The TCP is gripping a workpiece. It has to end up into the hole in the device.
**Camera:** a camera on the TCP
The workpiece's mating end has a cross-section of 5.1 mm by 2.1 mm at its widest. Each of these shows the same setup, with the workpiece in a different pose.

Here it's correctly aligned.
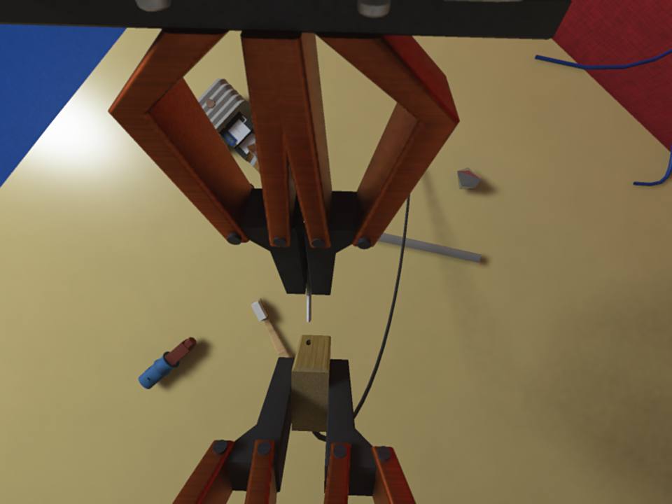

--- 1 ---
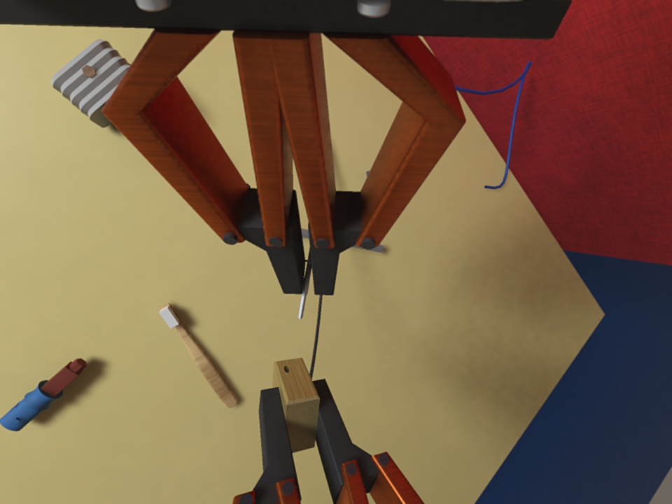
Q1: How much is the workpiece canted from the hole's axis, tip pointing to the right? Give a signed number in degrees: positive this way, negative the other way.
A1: -4
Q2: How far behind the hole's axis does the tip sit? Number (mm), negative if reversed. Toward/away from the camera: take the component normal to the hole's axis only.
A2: 2
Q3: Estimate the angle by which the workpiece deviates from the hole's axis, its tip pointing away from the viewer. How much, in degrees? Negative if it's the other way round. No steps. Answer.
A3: 6
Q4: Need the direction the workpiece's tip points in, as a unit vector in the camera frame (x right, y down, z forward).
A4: [-0.18, 0.90, 0.39]

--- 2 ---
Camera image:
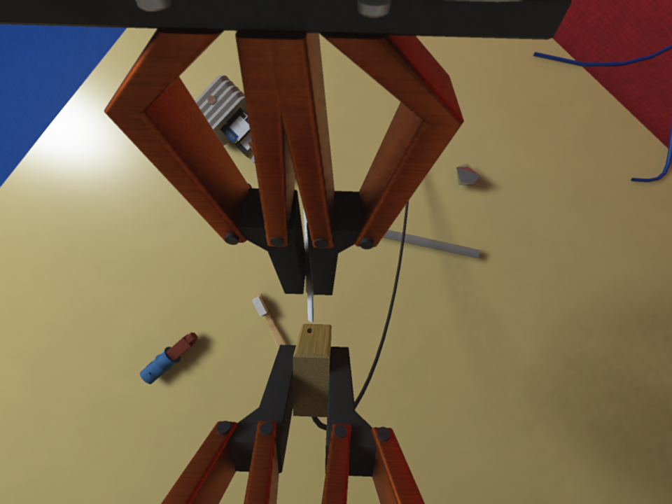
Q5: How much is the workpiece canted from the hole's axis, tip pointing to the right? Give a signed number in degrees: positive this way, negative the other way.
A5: 2
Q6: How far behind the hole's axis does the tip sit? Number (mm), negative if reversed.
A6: -4
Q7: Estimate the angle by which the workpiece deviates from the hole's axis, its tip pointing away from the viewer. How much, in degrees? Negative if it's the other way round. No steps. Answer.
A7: 0
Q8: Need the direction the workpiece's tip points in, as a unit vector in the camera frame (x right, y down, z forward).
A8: [0.01, 0.97, 0.23]

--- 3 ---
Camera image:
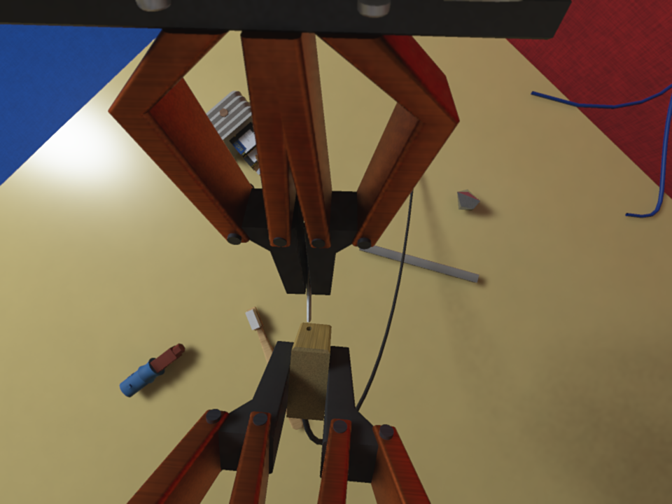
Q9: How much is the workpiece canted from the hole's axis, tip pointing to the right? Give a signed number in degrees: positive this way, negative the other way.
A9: 4
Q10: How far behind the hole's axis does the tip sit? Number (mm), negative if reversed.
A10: 1
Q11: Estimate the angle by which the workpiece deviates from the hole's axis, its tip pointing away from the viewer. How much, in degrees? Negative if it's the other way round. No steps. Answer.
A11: 6
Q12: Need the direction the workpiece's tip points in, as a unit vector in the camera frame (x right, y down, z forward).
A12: [-0.03, 0.97, 0.23]

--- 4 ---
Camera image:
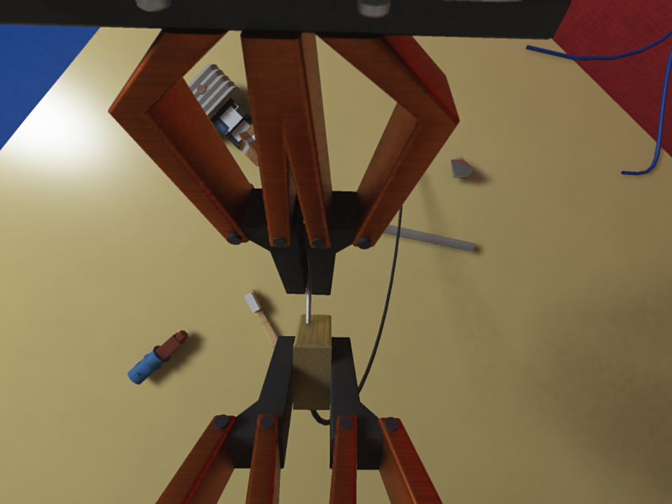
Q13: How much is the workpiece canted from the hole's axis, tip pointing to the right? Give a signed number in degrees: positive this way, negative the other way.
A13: -1
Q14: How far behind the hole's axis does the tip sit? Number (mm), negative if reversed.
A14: -2
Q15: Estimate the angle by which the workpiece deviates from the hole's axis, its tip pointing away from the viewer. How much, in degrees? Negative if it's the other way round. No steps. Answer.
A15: -9
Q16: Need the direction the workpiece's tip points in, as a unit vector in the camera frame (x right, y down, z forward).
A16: [-0.03, 1.00, 0.08]

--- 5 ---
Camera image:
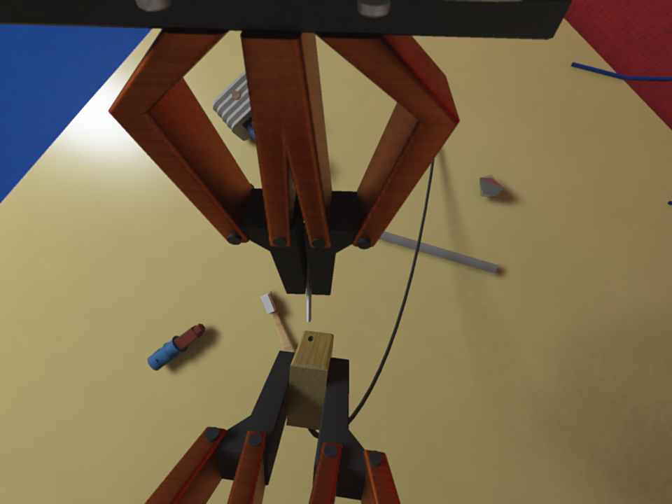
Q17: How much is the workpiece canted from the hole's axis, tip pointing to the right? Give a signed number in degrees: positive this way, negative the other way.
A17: 4
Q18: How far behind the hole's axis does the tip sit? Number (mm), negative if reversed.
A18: 1
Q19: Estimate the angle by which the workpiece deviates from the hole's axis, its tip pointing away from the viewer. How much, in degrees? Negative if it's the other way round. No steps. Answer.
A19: 0
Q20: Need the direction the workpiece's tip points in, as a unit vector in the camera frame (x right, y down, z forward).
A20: [-0.03, 0.97, 0.23]

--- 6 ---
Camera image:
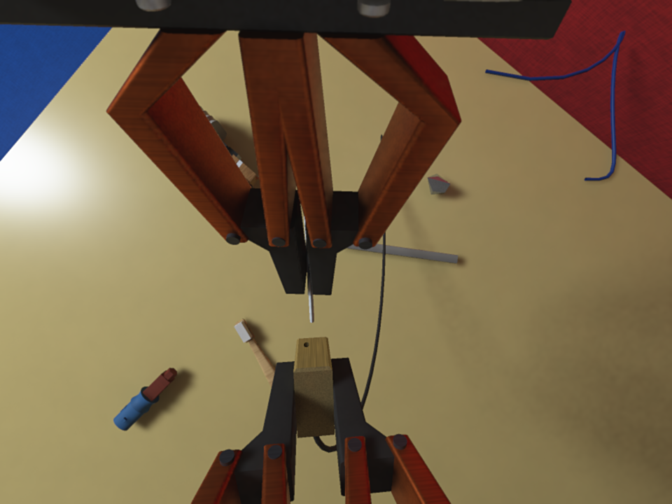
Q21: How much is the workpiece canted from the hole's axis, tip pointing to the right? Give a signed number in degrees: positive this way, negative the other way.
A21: 0
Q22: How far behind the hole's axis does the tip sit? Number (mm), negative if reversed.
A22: 2
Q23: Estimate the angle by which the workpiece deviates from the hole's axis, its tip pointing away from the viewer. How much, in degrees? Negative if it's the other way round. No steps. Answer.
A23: 1
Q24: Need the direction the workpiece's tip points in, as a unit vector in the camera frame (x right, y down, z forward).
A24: [0.03, 0.98, 0.19]

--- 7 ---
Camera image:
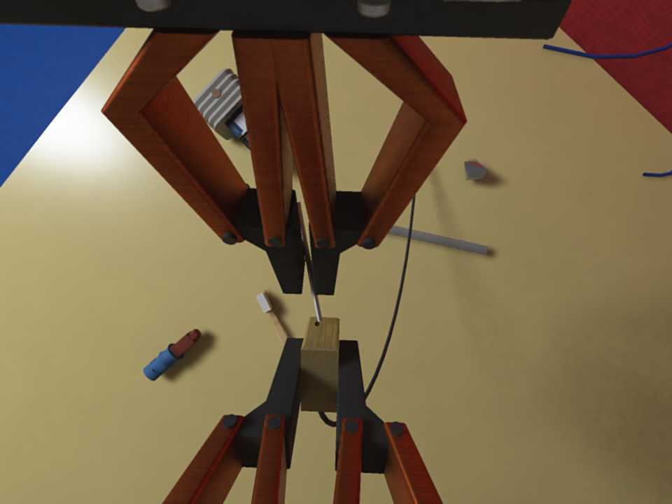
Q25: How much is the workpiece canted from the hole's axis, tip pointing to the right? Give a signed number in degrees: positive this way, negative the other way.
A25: 11
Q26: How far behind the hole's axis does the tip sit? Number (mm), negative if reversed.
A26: -1
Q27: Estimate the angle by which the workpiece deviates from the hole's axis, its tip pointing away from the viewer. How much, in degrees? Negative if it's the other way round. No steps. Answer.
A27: -1
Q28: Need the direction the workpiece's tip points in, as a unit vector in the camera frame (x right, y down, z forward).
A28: [0.17, 0.96, 0.23]
